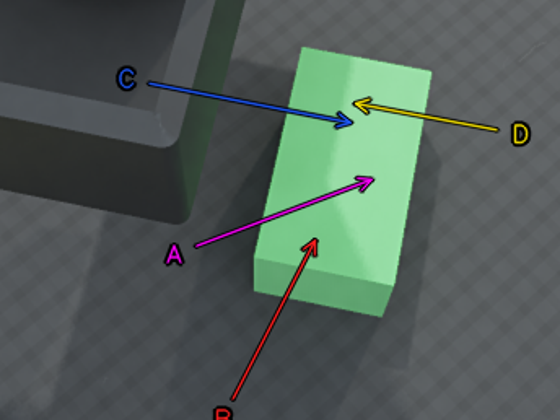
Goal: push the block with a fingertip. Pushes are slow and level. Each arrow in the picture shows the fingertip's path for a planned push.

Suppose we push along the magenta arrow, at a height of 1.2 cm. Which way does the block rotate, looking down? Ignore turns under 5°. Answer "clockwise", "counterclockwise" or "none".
counterclockwise
